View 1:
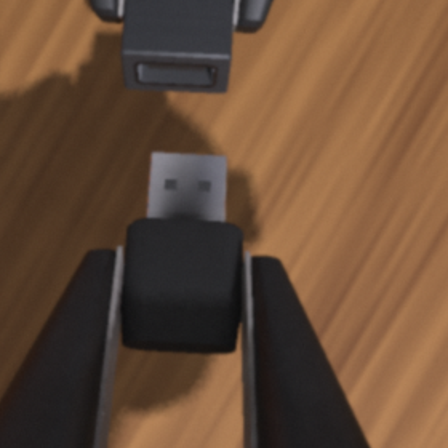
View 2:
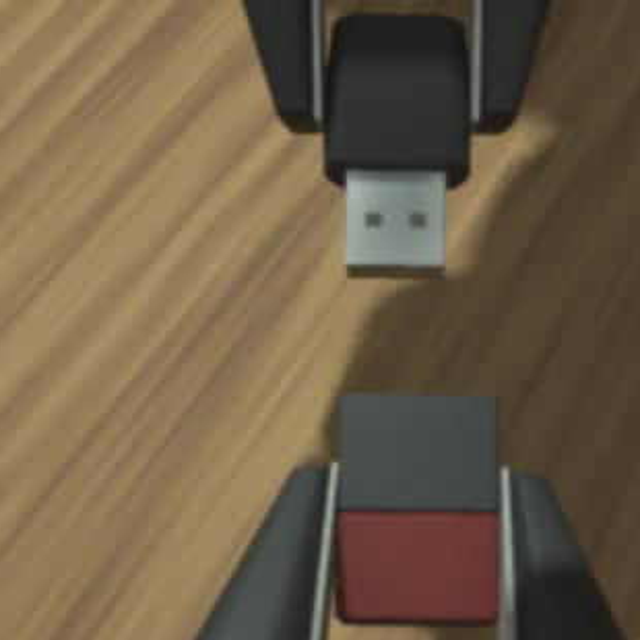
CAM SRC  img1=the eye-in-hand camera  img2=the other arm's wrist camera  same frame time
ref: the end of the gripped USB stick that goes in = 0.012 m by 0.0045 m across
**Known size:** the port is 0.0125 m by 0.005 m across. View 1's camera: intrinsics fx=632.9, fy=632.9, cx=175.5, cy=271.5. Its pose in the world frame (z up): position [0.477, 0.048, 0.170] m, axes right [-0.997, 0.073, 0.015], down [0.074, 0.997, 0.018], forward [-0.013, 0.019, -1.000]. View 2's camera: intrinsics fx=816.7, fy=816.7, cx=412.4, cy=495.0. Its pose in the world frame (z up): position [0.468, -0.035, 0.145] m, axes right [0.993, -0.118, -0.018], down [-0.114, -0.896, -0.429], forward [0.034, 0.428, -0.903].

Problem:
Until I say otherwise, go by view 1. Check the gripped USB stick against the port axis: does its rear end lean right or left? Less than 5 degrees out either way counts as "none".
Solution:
none
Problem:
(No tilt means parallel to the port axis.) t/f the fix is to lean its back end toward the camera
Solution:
false
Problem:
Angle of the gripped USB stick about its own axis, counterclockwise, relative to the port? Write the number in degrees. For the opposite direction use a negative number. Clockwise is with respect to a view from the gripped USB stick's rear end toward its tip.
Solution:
0.0
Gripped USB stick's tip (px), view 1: [189, 160]
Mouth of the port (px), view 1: [175, 74]
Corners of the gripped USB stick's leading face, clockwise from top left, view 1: [151, 151], [227, 154], [225, 168], [152, 165]
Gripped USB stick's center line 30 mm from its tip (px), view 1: [179, 342]
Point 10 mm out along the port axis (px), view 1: [172, 126]
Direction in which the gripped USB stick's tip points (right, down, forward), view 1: [0.05, -0.94, 0.33]
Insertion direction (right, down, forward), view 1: [0.05, -0.95, 0.30]
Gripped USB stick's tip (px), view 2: [395, 273]
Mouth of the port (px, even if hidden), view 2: [418, 404]
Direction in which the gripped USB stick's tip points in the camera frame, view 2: [-0.01, 1.00, -0.09]
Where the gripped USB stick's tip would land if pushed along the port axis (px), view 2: [393, 403]
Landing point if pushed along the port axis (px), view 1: [193, 74]
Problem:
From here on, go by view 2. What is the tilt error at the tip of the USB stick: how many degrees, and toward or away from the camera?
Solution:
1.6° away from the camera
